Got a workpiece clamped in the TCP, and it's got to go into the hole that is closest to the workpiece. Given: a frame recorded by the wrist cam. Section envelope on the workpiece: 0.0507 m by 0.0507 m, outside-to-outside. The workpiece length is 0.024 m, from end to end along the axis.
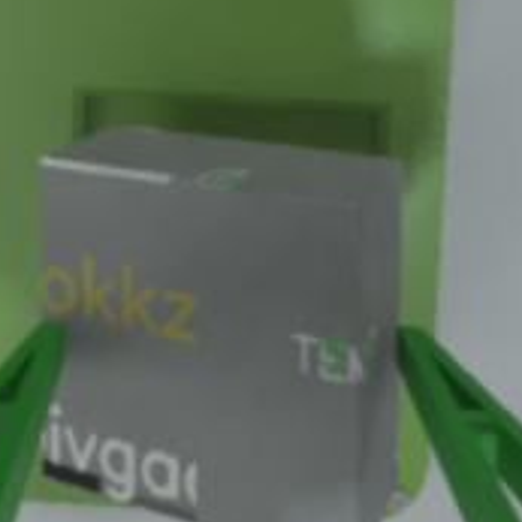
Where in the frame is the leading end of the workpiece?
[249, 290]

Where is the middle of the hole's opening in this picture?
[224, 252]

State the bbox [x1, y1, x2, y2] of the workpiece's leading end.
[116, 124, 403, 479]

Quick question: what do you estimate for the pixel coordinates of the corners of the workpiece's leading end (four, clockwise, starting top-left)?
[116, 124], [403, 158], [399, 479], [116, 404]

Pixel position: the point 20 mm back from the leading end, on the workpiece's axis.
[198, 342]

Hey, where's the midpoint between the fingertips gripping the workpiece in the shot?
[230, 343]

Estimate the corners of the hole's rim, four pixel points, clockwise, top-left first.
[84, 97], [380, 113], [363, 407], [68, 390]

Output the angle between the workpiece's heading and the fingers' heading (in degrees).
25°

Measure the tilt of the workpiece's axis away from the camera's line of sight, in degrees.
31°

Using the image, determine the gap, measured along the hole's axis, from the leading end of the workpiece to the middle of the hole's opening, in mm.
19 mm

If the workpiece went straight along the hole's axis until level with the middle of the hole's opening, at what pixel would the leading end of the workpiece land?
[244, 252]

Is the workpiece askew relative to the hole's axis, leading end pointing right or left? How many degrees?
right, 25°

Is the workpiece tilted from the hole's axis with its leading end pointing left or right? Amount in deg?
right, 25°

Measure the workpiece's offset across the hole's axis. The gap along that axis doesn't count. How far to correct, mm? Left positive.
4 mm

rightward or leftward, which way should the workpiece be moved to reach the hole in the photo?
leftward

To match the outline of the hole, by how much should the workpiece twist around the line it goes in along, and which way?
Clockwise, 3°.

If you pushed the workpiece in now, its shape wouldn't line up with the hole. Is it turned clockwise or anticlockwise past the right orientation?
It's turned anticlockwise past it.
